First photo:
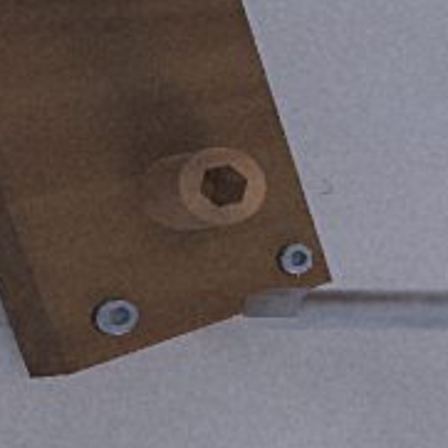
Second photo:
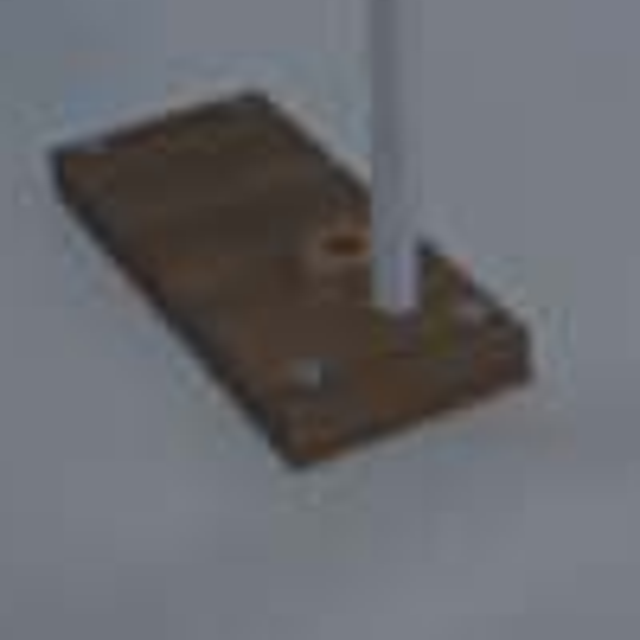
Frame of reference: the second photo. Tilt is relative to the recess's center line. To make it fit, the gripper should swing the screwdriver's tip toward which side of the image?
Right
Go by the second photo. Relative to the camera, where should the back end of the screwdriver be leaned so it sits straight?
Away from the camera
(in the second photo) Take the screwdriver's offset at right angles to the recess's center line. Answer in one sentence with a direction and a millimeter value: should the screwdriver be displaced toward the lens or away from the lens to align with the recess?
It should be displaced 16.7 mm away from the lens.
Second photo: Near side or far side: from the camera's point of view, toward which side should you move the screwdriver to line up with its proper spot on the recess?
Far side
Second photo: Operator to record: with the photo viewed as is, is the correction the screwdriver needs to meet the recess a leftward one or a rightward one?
Leftward
